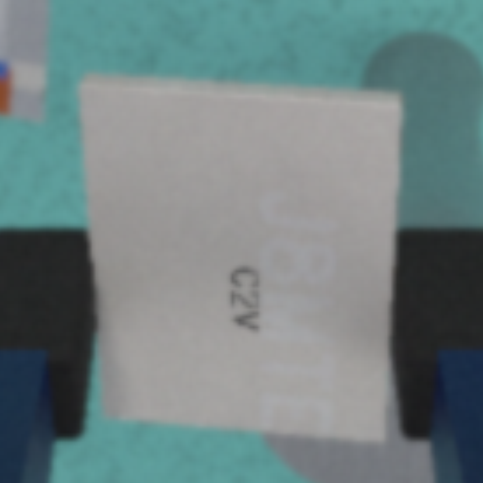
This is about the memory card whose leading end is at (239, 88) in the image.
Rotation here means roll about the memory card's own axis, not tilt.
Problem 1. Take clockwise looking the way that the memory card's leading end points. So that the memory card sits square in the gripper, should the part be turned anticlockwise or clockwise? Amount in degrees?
8.7° clockwise

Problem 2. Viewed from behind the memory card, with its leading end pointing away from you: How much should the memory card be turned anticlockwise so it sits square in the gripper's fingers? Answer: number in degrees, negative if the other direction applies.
-8.7

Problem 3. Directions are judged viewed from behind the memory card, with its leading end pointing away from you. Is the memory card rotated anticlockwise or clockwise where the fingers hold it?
anticlockwise

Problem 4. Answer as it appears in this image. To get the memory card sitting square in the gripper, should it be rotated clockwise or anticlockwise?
anticlockwise
